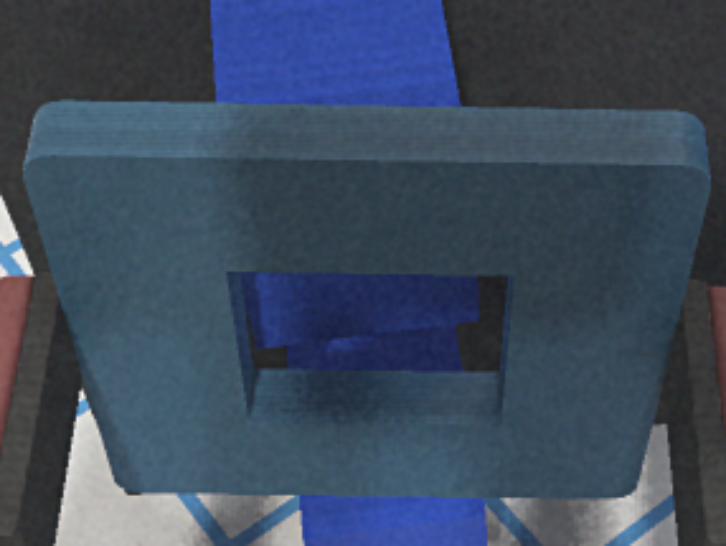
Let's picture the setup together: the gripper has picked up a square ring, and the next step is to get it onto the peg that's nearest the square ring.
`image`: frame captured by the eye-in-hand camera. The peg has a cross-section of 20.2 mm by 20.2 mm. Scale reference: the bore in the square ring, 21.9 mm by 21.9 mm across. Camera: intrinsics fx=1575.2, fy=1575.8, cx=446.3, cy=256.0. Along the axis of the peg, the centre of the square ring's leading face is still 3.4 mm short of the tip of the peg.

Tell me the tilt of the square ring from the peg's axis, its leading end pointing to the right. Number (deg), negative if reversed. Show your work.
Leading end at (374, 299)
10 mm back along its center line: (371, 401)
If it were straight, that would be at (387, 400)
The difference has a component of 16.6 px to the left
At about 12.56 px/mm, that's 16.6 / 12.56 = 1.3 mm
Its tail end leans asin(1.3 / 10) = 7° that way, so its leading end points to the right
Answer: 7
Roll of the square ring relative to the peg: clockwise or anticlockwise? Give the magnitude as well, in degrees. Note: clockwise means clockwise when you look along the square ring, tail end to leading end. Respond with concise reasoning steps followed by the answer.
Across its leading end, its midline runs from (84, 295) to (663, 303)
Matched to the peg, that would run from (87, 305) to (665, 293)
So it's rolled about 3° clockwise
Answer: clockwise, 3°
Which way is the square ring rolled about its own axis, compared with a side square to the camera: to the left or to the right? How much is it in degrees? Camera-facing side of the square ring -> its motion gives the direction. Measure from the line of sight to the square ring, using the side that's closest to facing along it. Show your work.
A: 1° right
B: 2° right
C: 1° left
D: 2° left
Across its leading end, its midline runs from (84, 295) to (663, 303)
Square to the camera, that would run from (82, 289) to (662, 309)
So it's rolled about 2° to the left
Answer: D
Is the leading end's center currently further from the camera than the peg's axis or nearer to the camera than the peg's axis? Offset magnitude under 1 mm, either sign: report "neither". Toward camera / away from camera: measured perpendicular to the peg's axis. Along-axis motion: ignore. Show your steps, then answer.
Leading end at (374, 299), peg at (359, 268)
Gap along the axis ≈ 3.4 mm
Pushed straight on, it lands at (370, 266)
Its miss has a component of 0.0 px nearer to the camera
Scale that way ≈ 7.06 px/mm
Offset = 0.0 / 7.06 = 0.0 mm
Answer: neither
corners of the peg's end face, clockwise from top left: (222, 209), (473, 177), (479, 320), (256, 349)
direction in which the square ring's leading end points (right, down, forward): [0.00, -0.80, 0.60]
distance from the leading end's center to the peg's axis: 1.0 mm
